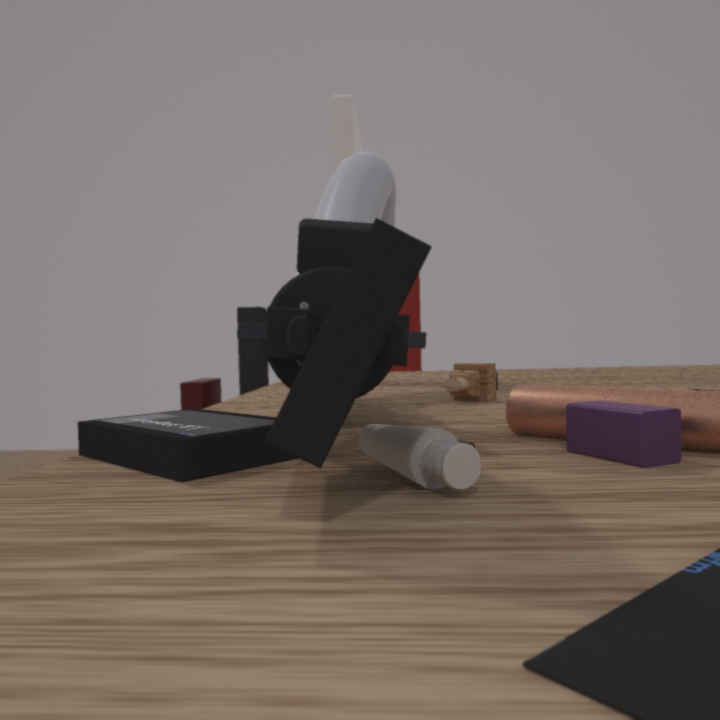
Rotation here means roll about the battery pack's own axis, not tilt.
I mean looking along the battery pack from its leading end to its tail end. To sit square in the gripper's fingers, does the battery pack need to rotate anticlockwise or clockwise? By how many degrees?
anticlockwise, 24°

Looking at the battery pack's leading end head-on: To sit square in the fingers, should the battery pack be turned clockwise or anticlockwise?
anticlockwise

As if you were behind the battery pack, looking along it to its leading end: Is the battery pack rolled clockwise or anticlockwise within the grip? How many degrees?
anticlockwise, 24°

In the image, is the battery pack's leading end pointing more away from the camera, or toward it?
toward
